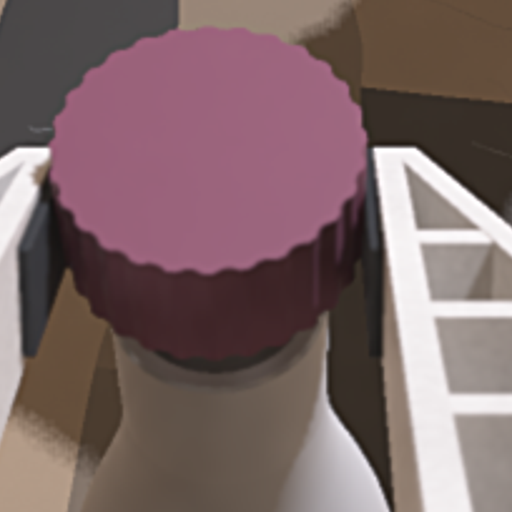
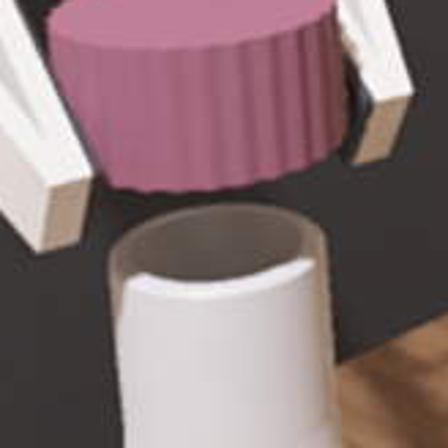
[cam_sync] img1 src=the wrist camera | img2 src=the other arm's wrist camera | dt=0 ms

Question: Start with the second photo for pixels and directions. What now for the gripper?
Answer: It's lined up and straight, so slide it straight on.
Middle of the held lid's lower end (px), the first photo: (214, 232)
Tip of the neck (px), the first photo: (218, 296)
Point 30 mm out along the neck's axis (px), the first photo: (204, 70)
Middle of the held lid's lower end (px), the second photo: (204, 136)
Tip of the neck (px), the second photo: (216, 245)
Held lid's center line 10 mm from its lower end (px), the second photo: (195, 27)
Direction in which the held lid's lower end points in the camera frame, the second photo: [0.07, 0.97, 0.22]
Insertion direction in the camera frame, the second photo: [0.07, 0.97, 0.23]
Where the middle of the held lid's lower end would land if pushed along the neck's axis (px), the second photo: (214, 243)
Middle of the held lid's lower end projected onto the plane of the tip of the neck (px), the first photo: (218, 300)
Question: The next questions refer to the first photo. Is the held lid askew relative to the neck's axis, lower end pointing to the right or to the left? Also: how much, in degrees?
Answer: 0 degrees
